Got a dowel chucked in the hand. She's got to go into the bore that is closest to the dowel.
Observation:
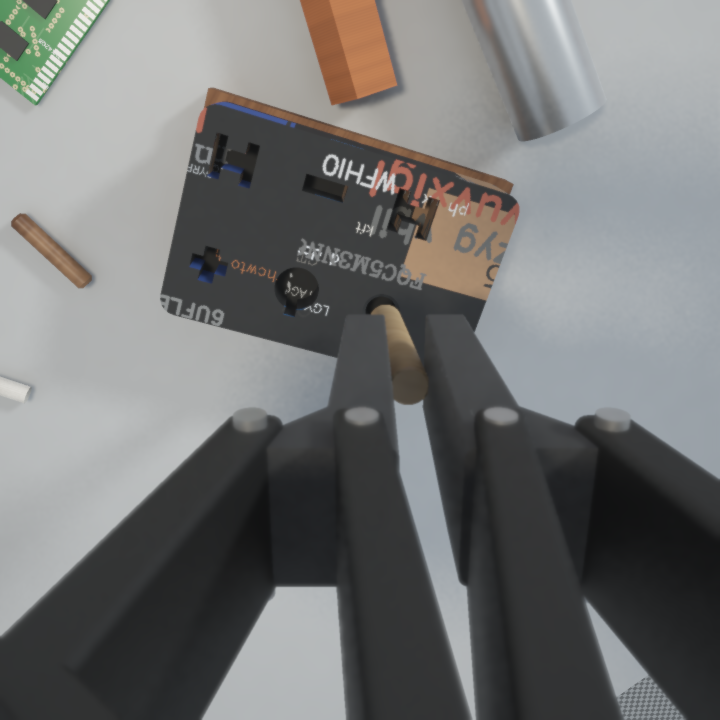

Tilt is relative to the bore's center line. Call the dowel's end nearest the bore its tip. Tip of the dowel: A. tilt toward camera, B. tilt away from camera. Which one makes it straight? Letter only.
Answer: A
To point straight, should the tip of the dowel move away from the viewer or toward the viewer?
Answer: toward
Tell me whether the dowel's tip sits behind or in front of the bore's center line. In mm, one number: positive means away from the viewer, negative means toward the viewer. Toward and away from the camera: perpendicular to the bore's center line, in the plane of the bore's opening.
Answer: -1.5
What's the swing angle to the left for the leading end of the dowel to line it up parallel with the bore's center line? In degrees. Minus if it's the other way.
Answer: -1.1
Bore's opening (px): [381, 312]
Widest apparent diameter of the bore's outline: 31 px
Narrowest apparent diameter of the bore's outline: 29 px
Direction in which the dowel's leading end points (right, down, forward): [-0.07, -0.33, 0.94]
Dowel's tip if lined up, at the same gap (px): [384, 325]
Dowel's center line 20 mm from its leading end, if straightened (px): [392, 345]
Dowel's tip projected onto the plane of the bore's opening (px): [381, 307]
